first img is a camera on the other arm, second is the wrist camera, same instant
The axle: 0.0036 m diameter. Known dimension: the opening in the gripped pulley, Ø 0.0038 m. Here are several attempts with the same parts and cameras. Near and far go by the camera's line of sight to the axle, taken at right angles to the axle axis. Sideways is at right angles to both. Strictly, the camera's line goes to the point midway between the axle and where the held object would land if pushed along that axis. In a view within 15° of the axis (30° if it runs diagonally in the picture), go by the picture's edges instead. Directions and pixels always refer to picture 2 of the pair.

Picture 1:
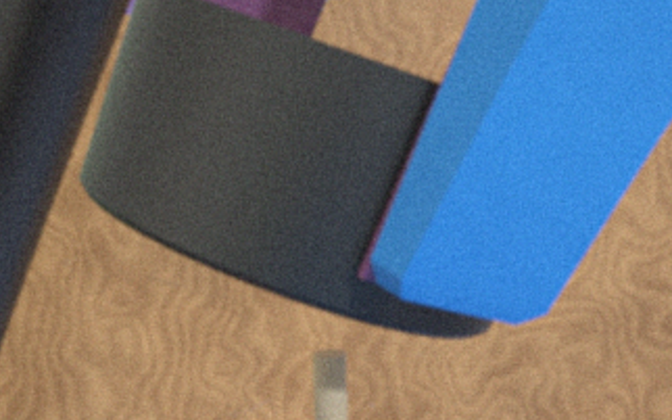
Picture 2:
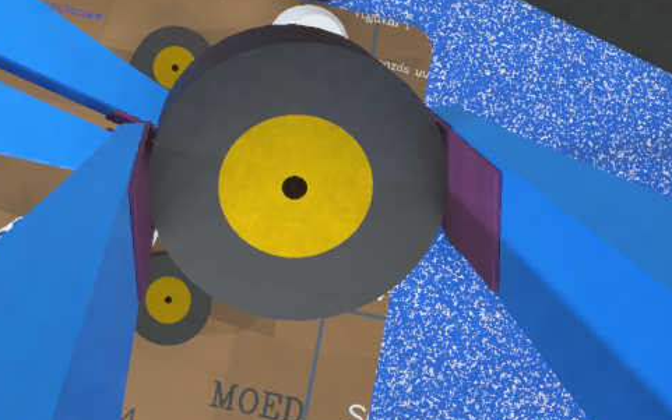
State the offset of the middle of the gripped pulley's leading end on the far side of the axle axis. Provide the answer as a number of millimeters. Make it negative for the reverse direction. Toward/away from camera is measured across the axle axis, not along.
-0.1
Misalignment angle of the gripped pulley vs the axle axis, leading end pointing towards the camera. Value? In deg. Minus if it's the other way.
-15
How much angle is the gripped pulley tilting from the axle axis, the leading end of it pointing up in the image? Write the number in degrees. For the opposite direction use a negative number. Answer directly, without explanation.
+19
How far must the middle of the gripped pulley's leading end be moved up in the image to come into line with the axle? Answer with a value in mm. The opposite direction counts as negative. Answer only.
-6.0
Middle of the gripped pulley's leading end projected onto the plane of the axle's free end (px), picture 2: (261, 152)
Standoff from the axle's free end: 12.3 mm

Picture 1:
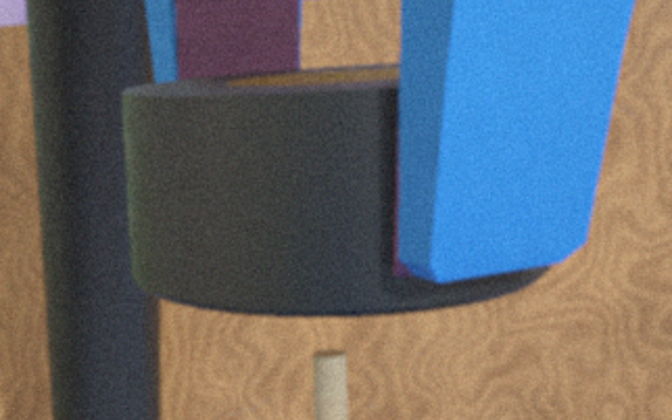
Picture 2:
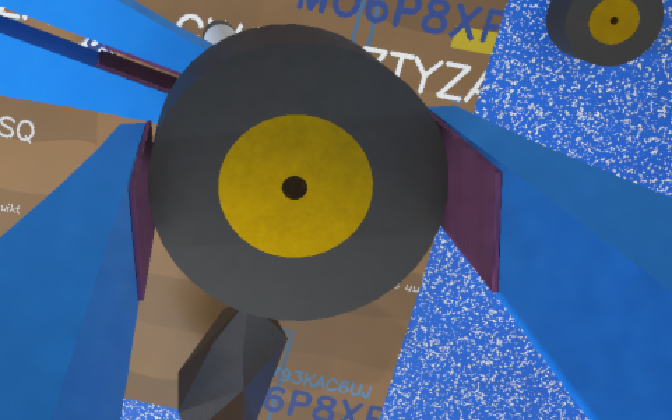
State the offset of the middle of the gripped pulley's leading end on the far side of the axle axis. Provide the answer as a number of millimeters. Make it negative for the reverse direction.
+3.8
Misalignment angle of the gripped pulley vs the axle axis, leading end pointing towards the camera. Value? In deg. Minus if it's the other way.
0
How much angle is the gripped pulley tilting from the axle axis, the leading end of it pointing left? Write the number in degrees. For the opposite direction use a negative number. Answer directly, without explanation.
-2
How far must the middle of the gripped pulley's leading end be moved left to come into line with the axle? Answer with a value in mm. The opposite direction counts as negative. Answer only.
+2.0
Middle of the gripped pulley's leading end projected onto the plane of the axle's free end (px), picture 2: (274, 135)
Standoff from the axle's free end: 8.5 mm
